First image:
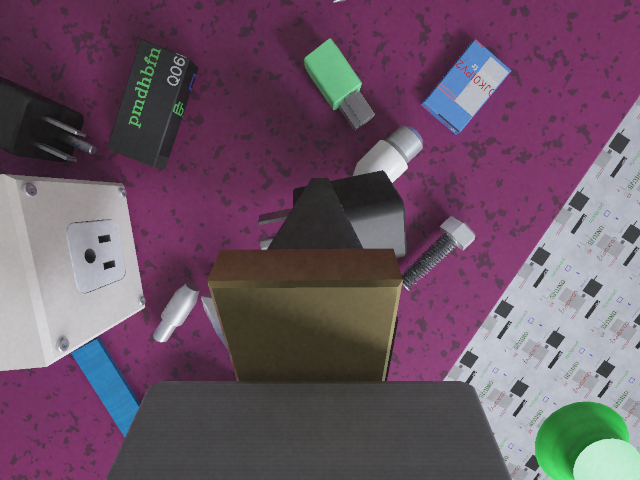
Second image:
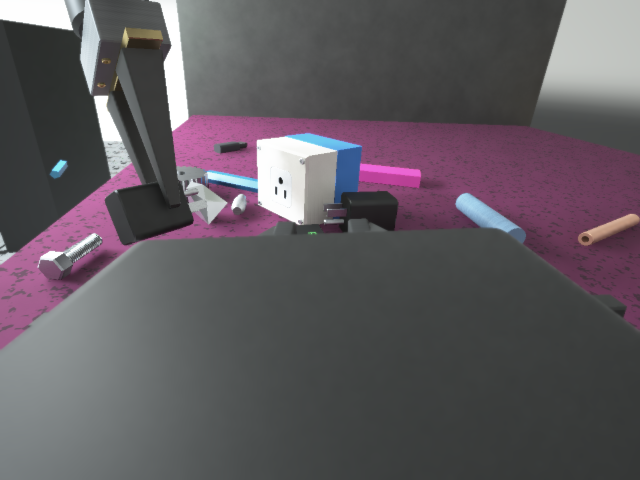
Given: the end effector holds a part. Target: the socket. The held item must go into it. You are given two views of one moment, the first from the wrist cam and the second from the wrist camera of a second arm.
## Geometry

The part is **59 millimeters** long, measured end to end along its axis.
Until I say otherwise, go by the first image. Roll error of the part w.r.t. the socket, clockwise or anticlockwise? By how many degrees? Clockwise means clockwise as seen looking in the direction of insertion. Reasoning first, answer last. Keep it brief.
Across its tip, its midline runs from (257, 224) to (266, 250)
Matched to the socket, that would run from (258, 222) to (265, 253)
So it's rolled about 28° anticlockwise
=> anticlockwise, 28°
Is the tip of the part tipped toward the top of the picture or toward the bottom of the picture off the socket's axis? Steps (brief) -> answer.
Tip at (262, 238)
50 mm back along its center line: (374, 215)
If it were straight, that would be at (376, 226)
The difference has a component of 11.5 px toward the top of the picture
At about 2.31 px/mm, that's 11.5 / 2.31 = 5.0 mm
Its tail end leans asin(5.0 / 50) = 6° that way, so its tip points toward the bottom of the picture
=> down
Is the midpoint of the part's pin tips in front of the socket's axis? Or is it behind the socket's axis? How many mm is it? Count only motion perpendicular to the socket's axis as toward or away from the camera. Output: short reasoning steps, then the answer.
The first image: tip at (262, 238), socket at (99, 253)
The second image: tip at (199, 198), socket at (280, 187)
Let g be the gap along the axis, d the offset away from the first image's camera, and s the offset downward in the first image
s ≈ 0.2 mm
In the first image it looks 58.8 mm out along the axis: 0.8 g + 0.59 d = 58.8
In the second image it looks -5.1 mm across the axis (down is positive): 0.88 d - 0.47 s = -5.1
Solving: g = 77.7 mm, d = -5.7 mm
=> in front, 5.7 mm
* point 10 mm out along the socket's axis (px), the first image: (120, 251)
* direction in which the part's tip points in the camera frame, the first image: [-0.98, 0.20, 0.04]
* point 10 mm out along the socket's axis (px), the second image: (271, 189)
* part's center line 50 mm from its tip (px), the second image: (132, 215)
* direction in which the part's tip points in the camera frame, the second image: [0.65, -0.30, 0.70]
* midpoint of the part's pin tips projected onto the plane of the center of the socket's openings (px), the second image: (280, 181)
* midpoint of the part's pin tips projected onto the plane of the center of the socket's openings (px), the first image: (90, 255)
